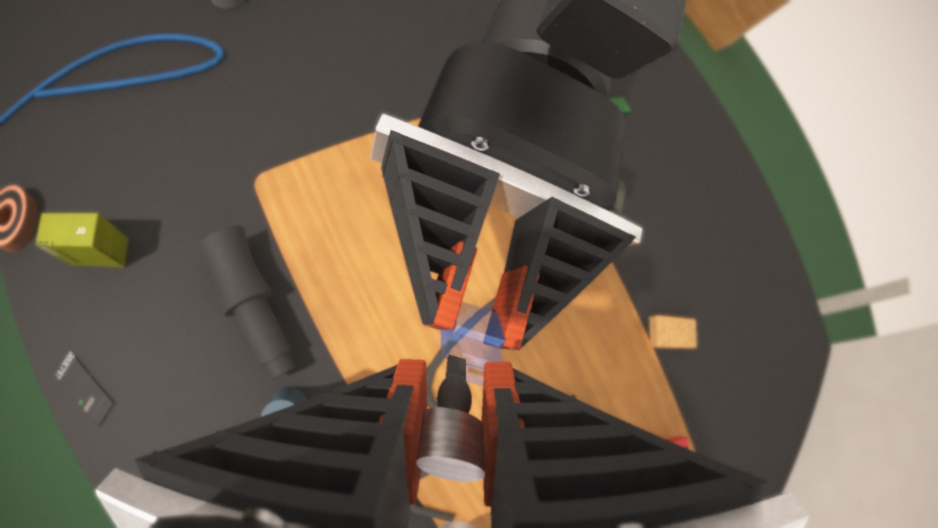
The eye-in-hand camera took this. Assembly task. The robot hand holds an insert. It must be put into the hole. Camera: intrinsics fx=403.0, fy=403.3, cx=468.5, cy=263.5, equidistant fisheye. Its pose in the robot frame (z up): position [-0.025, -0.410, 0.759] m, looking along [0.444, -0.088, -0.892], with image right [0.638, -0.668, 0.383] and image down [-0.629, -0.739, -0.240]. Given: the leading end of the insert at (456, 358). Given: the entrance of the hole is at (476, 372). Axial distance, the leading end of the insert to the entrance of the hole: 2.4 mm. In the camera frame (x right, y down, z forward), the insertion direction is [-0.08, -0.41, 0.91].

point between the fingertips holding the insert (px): (454, 395)
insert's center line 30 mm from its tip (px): (451, 453)
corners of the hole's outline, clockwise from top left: (469, 367), (486, 372), (483, 376), (466, 372)
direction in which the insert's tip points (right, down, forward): [0.00, -0.37, 0.93]
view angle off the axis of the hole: 40°
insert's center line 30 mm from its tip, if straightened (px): (465, 457)
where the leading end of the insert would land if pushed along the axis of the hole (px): (456, 352)
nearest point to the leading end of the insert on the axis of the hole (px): (477, 378)

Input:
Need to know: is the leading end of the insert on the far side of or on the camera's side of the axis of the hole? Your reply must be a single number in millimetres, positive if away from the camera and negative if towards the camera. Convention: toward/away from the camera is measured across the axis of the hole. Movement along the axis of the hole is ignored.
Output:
-7

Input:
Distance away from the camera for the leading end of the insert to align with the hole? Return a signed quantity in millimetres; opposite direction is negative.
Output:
7

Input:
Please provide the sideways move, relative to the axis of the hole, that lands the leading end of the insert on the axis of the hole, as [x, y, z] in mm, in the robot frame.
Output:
[1.0, -8.0, -2.2]

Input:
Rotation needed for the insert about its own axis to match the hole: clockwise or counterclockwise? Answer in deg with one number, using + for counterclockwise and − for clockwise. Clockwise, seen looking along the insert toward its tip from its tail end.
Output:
-4

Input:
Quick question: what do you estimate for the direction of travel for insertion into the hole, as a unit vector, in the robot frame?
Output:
[0.61, 0.28, -0.74]

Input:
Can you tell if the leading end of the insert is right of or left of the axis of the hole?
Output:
left

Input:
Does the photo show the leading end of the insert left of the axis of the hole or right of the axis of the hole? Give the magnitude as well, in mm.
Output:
left, 5 mm

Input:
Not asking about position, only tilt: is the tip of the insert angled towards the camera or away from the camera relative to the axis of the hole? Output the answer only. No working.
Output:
away

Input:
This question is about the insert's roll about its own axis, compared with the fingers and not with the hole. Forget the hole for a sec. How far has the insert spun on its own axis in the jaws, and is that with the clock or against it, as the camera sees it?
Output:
18 degrees with the clock

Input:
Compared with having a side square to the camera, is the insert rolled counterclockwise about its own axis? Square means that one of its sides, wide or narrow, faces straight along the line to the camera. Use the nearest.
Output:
no

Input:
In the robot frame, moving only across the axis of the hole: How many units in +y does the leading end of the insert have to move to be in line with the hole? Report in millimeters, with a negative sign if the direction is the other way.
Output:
-8
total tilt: 5°
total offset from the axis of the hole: 8 mm
